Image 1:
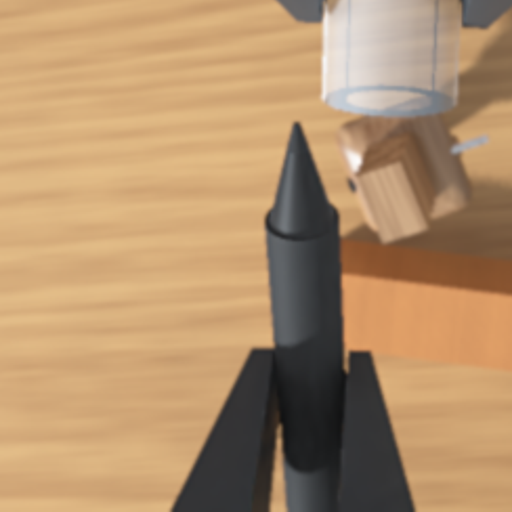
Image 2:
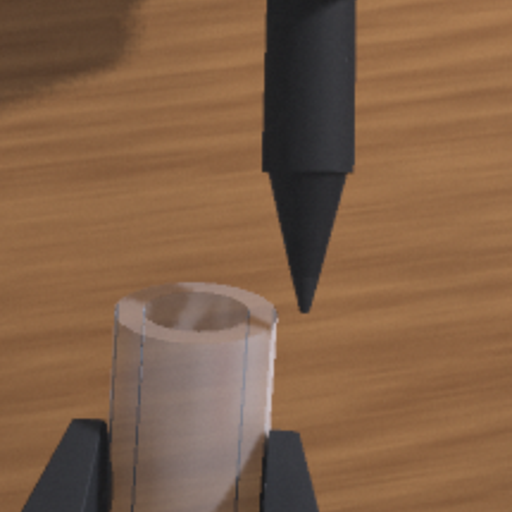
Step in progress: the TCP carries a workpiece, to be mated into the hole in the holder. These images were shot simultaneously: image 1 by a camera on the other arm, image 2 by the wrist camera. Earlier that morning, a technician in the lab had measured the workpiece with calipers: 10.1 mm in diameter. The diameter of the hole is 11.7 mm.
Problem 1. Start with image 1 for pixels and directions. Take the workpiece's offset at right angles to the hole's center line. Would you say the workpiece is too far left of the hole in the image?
Yes
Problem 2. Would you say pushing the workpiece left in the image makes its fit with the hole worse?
Yes
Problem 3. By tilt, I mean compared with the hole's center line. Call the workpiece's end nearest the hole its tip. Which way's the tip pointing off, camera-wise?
Toward the camera.
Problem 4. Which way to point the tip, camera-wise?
Away from the camera.
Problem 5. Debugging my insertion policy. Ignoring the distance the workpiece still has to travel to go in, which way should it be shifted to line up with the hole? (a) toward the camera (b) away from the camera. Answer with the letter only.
b
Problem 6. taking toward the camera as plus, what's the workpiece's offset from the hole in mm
+4.2 mm
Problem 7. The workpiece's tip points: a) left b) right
a
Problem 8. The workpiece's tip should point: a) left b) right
b
